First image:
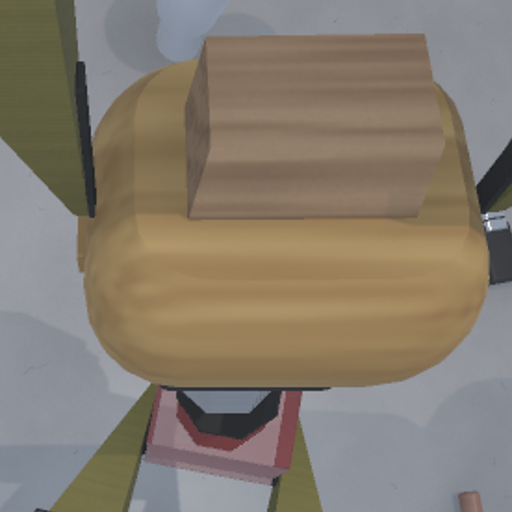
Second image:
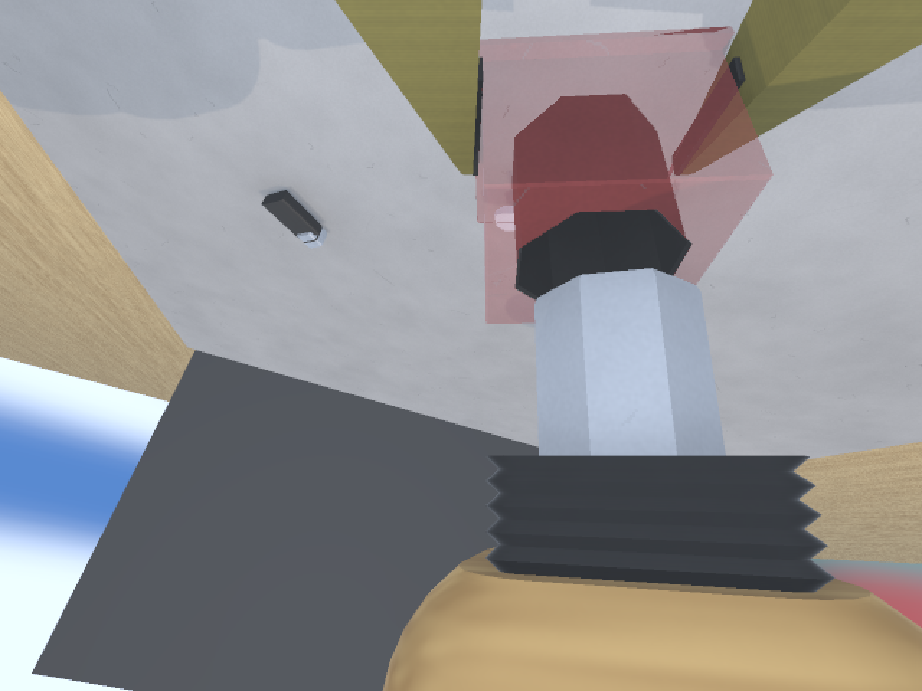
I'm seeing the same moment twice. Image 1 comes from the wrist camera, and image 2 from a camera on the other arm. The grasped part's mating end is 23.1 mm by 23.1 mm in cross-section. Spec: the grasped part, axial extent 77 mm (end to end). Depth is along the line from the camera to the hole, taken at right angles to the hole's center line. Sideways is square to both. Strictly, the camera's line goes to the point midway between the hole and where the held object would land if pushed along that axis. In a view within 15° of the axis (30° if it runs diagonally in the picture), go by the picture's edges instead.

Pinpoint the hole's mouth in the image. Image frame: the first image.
(229, 386)

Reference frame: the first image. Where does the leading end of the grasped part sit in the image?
(224, 369)

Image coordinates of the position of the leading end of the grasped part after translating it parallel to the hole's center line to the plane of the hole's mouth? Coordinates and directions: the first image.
(222, 375)

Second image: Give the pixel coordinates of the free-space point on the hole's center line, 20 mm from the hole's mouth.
(615, 387)

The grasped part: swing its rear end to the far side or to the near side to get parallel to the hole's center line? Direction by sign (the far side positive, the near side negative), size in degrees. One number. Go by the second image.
-8

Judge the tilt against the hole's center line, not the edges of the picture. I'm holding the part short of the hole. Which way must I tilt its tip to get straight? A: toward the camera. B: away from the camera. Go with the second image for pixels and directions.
B

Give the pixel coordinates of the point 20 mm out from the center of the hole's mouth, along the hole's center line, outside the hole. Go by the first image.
(239, 363)

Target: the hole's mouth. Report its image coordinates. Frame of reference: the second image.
(597, 267)

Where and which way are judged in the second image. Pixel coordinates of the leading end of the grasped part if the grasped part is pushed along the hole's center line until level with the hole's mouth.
(607, 277)

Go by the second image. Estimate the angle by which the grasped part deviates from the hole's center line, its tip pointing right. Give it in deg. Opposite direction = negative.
+4

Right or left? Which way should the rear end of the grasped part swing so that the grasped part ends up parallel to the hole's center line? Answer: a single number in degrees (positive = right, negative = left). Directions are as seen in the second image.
+4

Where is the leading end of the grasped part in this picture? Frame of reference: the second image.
(611, 303)

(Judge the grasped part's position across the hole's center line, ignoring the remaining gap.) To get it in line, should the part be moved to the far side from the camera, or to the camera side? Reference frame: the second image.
To the camera side, 3 mm.

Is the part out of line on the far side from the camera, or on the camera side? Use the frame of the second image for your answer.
On the far side from the camera, 3 mm.

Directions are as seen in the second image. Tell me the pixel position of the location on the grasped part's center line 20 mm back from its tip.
(623, 432)
